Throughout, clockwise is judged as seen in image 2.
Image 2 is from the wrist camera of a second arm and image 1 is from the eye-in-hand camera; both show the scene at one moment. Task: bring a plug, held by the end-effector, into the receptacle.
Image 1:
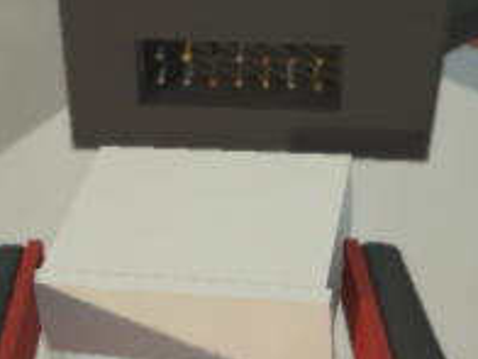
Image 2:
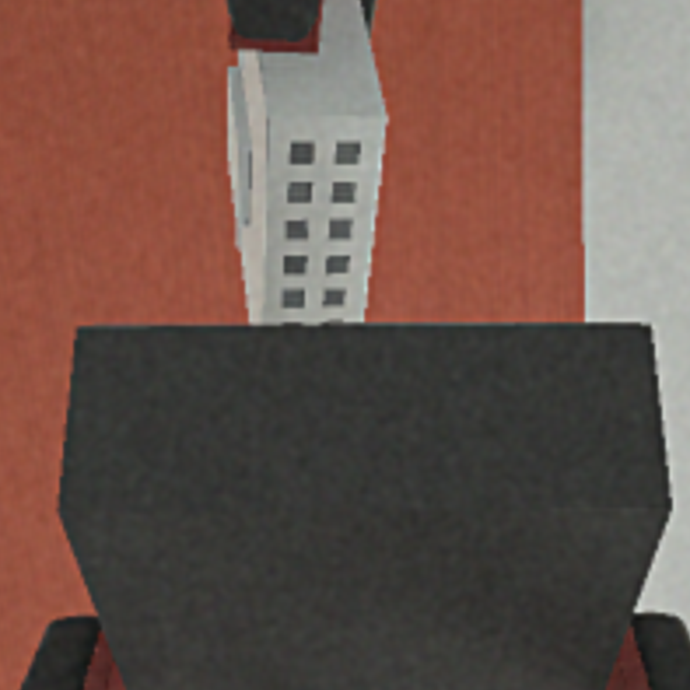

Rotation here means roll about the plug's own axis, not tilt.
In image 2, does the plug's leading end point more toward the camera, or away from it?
toward

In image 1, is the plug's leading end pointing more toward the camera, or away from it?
away

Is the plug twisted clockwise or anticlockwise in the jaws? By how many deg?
clockwise, 7.4°
